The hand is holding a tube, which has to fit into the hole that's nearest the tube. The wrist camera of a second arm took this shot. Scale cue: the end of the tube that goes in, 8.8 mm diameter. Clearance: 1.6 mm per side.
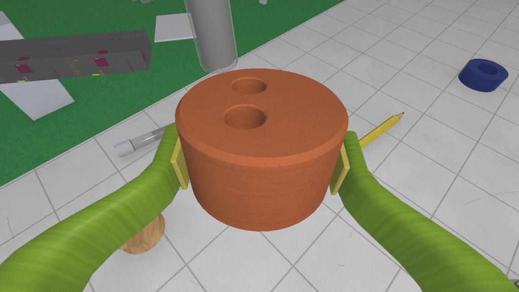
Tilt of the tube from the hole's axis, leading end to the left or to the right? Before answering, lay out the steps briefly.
Leading end at (220, 65)
10 mm back along its center line: (210, 19)
If it were straight, that would be at (216, 19)
The difference has a component of 5.3 px to the left
At about 4.84 px/mm, that's 5.3 / 4.84 = 1.1 mm
Its tail end leans asin(1.1 / 10) = 6° that way, so its leading end points to the right
=> Right
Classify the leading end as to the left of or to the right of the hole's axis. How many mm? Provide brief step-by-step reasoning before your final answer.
Leading end at (220, 65), hole at (245, 115)
Gap along the axis ≈ 15.8 mm
Pushed straight in, it lands at (224, 120)
Its miss has a component of 20.5 px to the left
Scale that way ≈ 3.53 px/mm
Offset = 20.5 / 3.53 = 5.8 mm
=> 5.8 mm left
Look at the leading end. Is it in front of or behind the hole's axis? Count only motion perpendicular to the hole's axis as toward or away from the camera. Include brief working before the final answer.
Leading end at (220, 65), hole at (245, 115)
Gap along the axis ≈ 15.8 mm
Pushed straight in, it lands at (224, 120)
Its miss has a component of 4.0 px toward the viewer
Scale that way ≈ 2.02 px/mm
Offset = 4.0 / 2.02 = 2.0 mm
=> In front
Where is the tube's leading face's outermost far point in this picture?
(220, 59)
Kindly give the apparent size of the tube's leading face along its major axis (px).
34
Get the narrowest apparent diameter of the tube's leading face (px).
14
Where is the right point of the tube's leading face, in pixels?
(236, 63)
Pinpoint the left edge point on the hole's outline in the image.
(224, 116)
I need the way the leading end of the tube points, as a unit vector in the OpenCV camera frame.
[0.08, 0.74, 0.67]
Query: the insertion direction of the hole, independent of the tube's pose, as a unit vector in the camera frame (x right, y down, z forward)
[-0.02, 0.75, 0.66]
